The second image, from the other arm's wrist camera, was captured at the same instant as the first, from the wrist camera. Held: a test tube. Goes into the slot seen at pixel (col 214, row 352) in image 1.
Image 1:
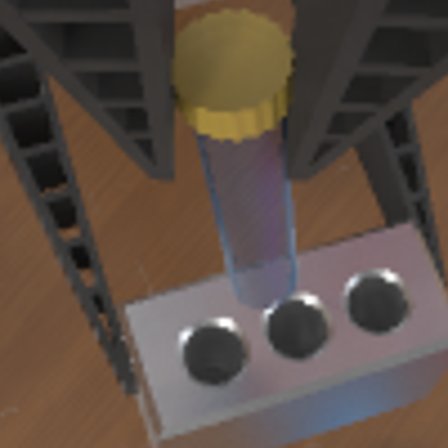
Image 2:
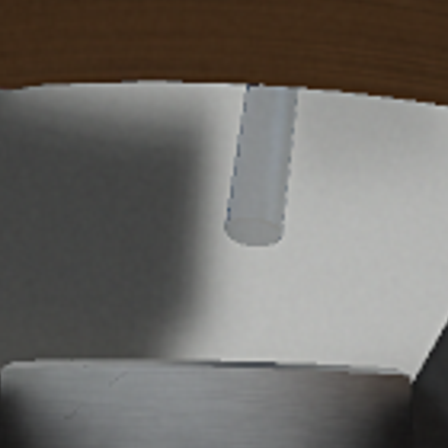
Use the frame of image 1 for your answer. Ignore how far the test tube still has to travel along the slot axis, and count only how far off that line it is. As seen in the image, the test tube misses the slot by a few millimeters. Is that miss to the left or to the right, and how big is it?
To the right, 9 mm
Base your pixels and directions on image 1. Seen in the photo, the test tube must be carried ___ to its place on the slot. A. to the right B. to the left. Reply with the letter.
B
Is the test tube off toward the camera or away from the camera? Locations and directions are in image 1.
away from the camera
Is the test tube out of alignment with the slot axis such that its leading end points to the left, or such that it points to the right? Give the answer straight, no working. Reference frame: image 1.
right
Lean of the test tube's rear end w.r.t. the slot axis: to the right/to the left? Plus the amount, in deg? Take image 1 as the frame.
left, 7°
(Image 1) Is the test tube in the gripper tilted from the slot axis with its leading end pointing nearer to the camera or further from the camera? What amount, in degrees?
further, 1°
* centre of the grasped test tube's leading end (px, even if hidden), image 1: [264, 279]
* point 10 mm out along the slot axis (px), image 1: [214, 338]
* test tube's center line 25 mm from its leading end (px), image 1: [256, 227]
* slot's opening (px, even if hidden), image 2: [298, 391]
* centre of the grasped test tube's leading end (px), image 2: [253, 234]
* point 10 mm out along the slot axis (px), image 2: [297, 350]
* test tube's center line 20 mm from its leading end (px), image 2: [261, 170]
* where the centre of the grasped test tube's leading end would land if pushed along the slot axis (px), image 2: [255, 391]
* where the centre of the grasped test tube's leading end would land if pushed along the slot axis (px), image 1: [253, 345]
